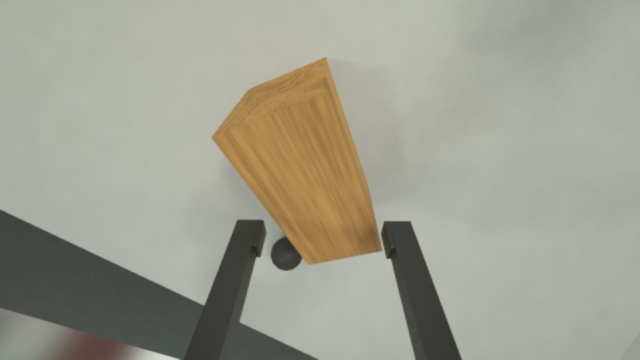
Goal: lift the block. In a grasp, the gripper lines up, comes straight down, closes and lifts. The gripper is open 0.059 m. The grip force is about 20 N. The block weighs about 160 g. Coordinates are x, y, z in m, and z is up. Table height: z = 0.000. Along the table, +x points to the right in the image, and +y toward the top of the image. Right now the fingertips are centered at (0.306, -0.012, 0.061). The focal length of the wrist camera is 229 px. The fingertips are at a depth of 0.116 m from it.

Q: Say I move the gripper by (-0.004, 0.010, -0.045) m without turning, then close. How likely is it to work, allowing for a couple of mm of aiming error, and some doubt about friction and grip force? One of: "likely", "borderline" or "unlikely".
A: borderline
